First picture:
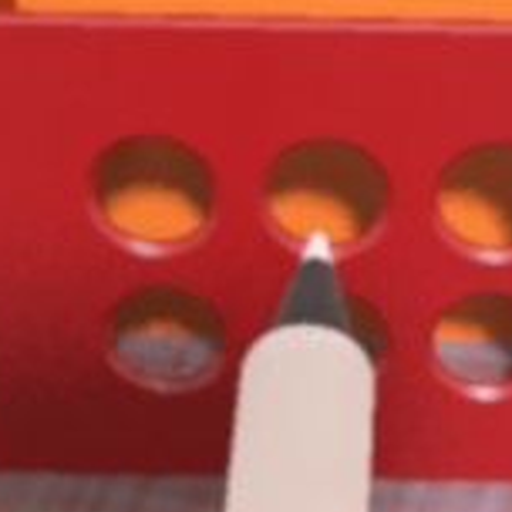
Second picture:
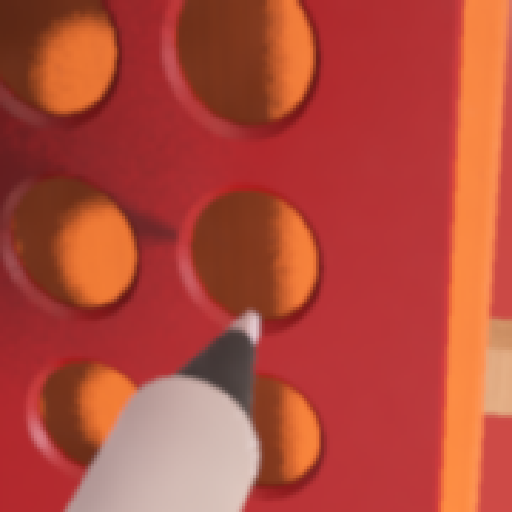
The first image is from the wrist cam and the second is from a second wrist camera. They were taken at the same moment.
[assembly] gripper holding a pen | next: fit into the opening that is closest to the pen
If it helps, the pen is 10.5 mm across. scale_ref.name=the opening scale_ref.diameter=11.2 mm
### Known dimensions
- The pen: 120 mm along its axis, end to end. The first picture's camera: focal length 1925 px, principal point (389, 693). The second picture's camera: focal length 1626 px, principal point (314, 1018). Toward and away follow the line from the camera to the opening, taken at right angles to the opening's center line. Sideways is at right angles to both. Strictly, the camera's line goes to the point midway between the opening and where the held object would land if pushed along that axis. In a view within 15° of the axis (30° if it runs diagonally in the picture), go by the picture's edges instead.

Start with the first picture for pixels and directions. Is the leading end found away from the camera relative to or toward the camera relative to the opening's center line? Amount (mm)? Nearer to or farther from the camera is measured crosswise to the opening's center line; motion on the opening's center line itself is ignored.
2.5 mm toward

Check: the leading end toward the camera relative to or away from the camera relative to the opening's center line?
toward

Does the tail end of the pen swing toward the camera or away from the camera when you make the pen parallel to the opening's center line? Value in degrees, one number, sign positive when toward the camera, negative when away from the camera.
0
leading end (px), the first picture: (318, 238)
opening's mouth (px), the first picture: (325, 199)
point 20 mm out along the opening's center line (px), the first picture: (316, 324)
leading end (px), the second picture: (251, 318)
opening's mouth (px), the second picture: (250, 262)
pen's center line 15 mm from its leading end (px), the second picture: (207, 408)
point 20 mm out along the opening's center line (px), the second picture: (193, 372)
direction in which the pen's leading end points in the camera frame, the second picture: [0.20, -0.73, 0.65]
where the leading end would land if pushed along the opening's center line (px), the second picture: (278, 262)
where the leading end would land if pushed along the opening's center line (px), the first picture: (323, 175)
